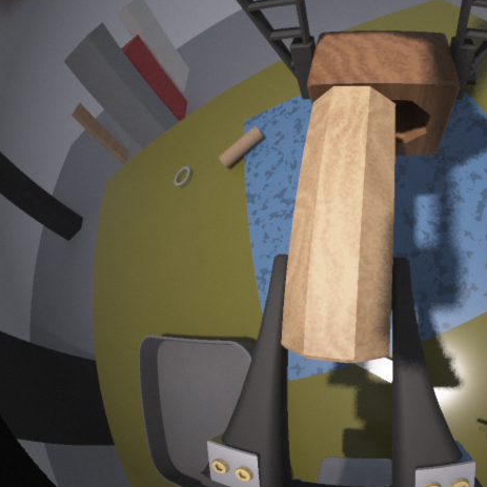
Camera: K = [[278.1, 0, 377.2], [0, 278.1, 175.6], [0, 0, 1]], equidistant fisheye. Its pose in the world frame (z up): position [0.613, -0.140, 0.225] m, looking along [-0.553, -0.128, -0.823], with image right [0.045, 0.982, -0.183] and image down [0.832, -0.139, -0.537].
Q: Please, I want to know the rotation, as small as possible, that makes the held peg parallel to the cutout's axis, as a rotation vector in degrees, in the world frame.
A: [0, -1, 2]
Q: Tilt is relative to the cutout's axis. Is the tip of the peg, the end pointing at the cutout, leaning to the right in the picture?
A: Yes
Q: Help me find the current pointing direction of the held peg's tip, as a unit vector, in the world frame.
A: [-0.98, 0.11, 0.14]
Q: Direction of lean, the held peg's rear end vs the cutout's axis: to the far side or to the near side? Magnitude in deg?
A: Far side, 1°
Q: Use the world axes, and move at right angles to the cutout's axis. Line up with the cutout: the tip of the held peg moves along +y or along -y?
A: +y
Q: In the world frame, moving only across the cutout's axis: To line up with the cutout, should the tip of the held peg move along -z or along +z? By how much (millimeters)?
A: -z, 15 mm
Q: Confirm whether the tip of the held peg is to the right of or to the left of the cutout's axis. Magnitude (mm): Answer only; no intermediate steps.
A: Left, 16 mm
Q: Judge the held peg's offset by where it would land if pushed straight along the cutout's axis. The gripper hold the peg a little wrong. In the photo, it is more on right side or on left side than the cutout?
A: Left side
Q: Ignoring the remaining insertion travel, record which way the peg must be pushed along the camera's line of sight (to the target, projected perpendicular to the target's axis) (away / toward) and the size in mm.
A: Away, 12 mm
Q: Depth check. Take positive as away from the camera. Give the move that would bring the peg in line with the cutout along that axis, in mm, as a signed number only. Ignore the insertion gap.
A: +12
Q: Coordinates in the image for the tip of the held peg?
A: [355, 110]
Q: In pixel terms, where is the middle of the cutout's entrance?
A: [392, 123]
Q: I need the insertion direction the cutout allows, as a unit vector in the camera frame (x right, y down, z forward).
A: [0.00, -0.90, 0.44]
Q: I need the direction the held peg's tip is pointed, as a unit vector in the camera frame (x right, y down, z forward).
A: [0.04, -0.91, 0.41]
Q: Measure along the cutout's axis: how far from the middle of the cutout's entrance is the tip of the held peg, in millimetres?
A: 2 mm
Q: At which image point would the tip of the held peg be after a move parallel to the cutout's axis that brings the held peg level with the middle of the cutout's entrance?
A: [355, 106]
